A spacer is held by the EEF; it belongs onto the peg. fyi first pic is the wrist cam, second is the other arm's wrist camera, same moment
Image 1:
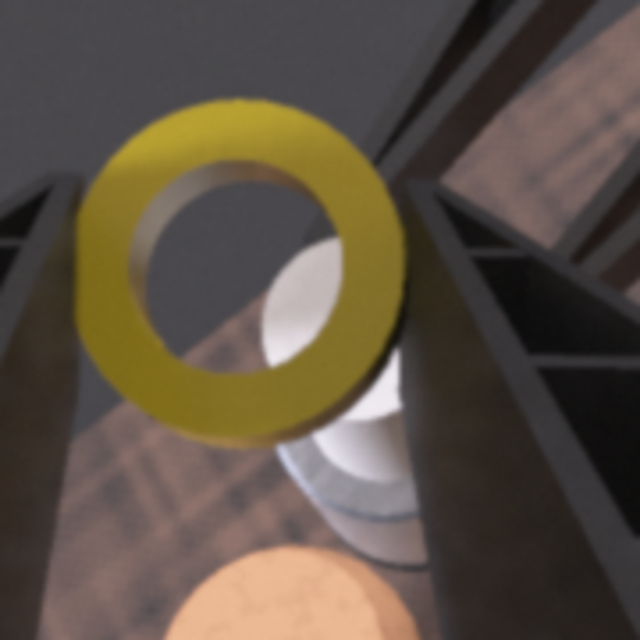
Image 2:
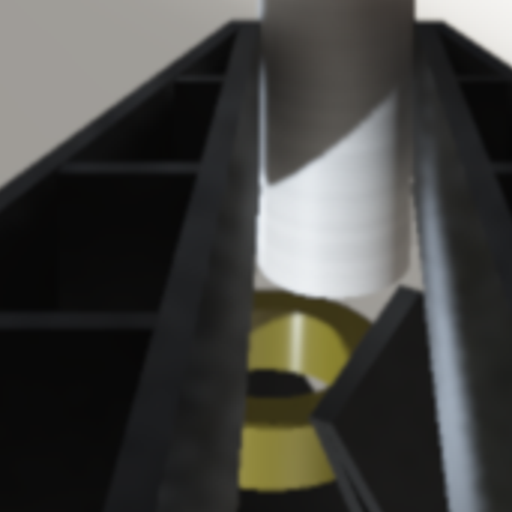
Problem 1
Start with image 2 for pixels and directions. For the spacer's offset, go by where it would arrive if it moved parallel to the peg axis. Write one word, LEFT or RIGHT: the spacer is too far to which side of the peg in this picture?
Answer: LEFT
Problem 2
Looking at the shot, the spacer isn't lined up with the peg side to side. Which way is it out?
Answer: Left
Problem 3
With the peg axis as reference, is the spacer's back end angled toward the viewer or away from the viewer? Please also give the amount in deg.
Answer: 2 deg away
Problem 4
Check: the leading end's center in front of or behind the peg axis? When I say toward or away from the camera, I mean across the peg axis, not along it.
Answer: behind
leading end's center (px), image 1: (248, 282)
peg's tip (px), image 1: (353, 327)
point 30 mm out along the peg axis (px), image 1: (318, 240)
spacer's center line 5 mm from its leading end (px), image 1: (236, 268)
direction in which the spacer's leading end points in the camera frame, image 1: [0.18, 0.33, 0.93]
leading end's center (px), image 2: (270, 352)
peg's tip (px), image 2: (334, 258)
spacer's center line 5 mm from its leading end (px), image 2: (268, 401)
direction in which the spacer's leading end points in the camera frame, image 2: [0.04, -0.94, -0.34]
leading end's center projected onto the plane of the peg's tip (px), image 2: (269, 240)
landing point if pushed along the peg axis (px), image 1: (264, 312)
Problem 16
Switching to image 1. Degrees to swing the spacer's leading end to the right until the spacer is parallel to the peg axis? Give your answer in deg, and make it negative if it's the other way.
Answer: -2
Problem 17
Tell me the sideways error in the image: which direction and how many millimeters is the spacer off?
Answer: Left, 6 mm
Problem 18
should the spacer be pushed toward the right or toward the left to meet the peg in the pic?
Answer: toward the right
